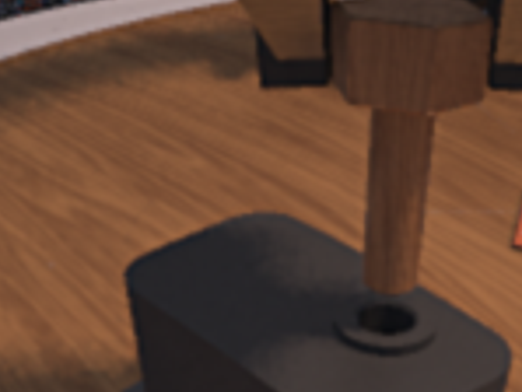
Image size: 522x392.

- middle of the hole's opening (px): (386, 316)
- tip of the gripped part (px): (389, 285)
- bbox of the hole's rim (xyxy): [356, 301, 415, 333]
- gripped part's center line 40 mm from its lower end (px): (409, 43)
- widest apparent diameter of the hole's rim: 58 px
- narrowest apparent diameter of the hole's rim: 31 px
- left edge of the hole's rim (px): (356, 314)

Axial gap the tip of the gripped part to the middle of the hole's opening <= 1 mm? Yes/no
no
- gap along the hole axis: 6.6 mm
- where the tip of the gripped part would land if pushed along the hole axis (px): (386, 319)

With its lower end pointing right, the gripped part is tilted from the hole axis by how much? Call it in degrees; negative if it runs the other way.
0

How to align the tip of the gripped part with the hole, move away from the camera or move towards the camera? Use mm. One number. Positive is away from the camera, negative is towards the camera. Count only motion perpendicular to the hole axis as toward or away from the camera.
0.7

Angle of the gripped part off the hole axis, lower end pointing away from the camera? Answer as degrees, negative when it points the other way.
2

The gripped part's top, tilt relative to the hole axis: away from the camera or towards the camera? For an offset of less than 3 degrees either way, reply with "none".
none
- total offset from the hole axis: 0.7 mm
